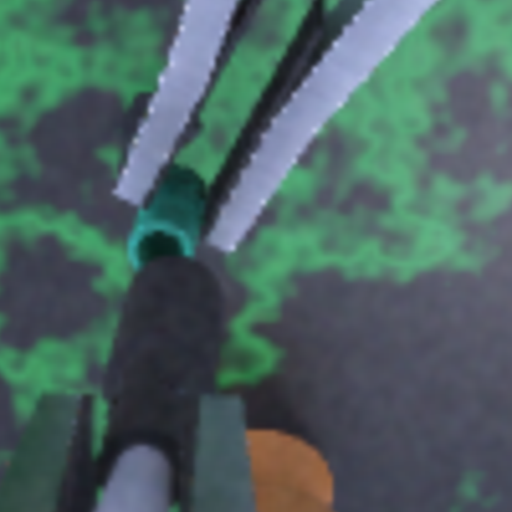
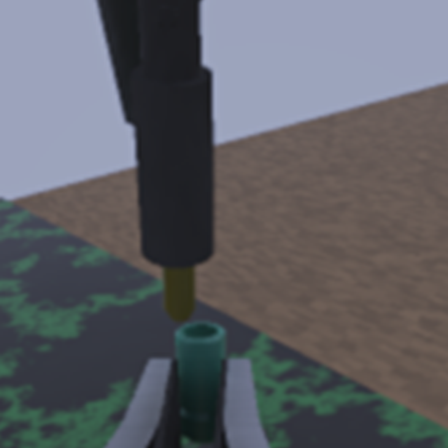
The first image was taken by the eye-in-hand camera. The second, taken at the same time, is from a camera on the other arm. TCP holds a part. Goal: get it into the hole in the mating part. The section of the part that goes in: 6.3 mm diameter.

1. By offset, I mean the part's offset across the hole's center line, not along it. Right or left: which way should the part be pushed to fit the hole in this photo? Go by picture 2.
It should be pushed to the right.
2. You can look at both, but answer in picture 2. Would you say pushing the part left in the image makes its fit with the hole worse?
Yes
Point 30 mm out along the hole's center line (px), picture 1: [132, 349]
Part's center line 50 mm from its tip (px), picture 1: [158, 391]
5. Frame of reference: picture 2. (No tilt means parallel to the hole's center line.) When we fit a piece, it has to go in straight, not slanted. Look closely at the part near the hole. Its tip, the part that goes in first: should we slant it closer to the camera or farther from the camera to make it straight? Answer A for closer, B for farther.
A
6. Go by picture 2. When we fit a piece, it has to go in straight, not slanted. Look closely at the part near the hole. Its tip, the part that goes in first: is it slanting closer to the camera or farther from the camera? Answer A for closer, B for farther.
B
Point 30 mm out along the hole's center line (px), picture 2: [195, 182]
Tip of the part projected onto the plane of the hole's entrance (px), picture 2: [180, 331]
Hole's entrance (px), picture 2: [200, 331]
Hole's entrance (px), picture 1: [160, 252]
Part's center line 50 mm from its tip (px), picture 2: [171, 64]
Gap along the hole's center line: 3 mm
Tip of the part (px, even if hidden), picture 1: [181, 272]
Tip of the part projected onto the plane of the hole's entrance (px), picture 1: [183, 263]
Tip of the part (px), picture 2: [180, 316]
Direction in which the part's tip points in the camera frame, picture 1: [0.01, -0.31, 0.95]
